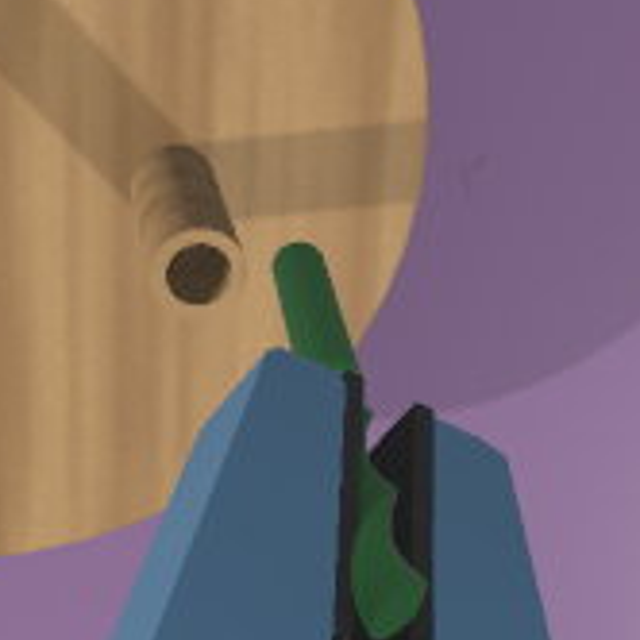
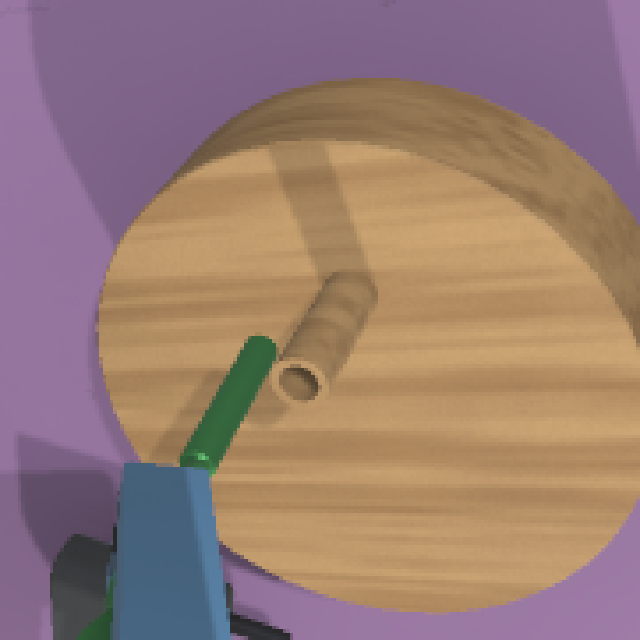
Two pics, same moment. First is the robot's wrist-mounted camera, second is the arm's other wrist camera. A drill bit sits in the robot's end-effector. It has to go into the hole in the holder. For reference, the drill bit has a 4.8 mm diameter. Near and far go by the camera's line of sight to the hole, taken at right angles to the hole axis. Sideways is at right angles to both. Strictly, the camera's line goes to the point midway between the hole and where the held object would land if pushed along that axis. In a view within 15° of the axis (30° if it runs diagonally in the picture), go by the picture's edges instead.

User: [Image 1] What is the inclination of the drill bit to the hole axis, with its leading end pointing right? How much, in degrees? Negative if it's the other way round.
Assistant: 3
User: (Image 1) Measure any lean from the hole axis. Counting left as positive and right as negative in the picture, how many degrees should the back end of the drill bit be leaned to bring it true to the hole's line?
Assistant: -3°
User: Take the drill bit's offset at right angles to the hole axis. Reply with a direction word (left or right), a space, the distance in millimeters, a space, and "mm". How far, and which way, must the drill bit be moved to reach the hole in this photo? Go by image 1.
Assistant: left 8.5 mm
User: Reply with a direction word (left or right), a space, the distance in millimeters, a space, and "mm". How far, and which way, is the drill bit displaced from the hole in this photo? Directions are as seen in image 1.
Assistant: right 8.5 mm
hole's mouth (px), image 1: (199, 274)
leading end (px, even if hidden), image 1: (298, 264)
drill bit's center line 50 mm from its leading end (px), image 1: (380, 553)
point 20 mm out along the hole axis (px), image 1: (226, 365)
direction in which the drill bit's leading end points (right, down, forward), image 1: [-0.17, -0.38, 0.91]
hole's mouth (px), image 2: (299, 383)
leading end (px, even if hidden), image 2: (262, 347)
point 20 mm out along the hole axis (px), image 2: (248, 469)
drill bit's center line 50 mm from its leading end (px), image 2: (116, 611)
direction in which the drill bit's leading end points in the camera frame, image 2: [0.38, -0.61, 0.69]
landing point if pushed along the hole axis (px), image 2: (270, 334)
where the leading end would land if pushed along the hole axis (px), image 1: (292, 251)
